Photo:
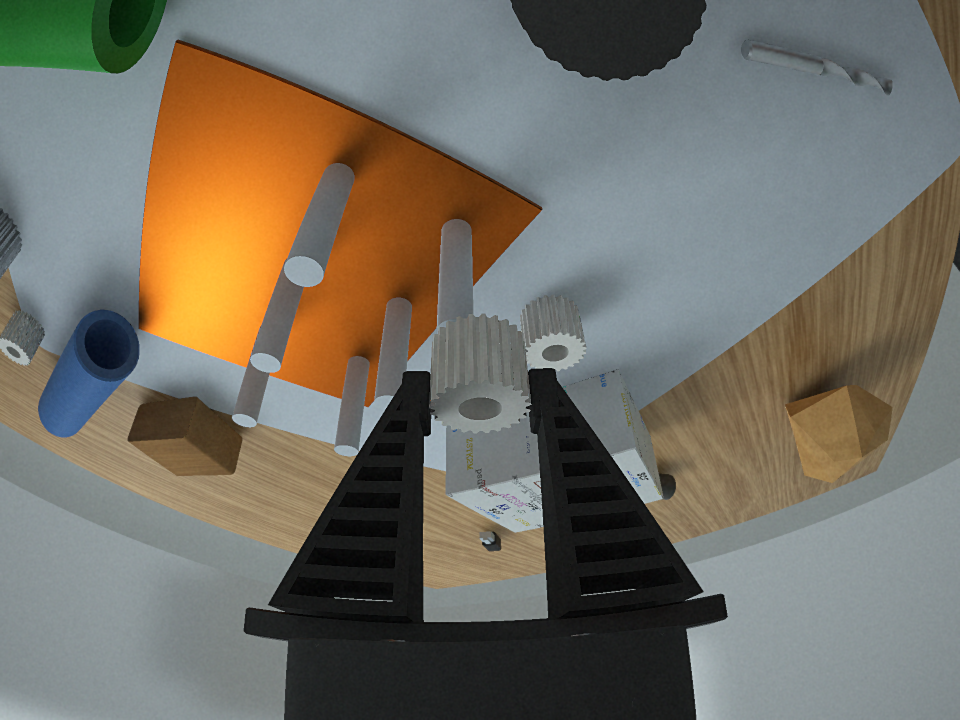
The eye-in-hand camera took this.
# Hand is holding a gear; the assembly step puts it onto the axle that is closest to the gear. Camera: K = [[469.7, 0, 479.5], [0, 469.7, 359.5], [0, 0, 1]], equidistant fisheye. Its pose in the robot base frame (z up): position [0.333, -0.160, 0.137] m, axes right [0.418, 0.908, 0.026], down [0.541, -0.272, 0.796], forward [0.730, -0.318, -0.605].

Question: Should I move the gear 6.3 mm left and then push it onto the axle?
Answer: Yes. It's already straight, so go ahead.
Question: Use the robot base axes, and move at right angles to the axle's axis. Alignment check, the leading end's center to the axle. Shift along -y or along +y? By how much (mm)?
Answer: 5.6 mm -y
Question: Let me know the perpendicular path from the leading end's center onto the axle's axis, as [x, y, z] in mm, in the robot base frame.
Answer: [-2.9, -5.6, 0.0]
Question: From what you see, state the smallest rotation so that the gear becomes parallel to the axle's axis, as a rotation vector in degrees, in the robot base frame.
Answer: [0, 0, 0]
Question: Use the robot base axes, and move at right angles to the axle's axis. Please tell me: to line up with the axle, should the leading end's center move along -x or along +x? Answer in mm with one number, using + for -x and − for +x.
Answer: 2.9
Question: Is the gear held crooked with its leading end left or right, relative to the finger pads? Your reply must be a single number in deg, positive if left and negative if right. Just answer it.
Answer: 0
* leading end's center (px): (478, 344)
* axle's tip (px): (455, 331)
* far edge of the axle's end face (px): (455, 343)
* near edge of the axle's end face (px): (454, 319)
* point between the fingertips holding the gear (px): (479, 378)
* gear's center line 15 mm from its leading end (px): (479, 391)
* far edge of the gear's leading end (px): (477, 369)
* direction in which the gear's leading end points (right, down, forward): [-0.03, -0.80, 0.60]
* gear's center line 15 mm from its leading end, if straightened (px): (479, 391)
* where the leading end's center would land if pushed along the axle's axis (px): (477, 331)
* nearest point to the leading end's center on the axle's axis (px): (455, 344)
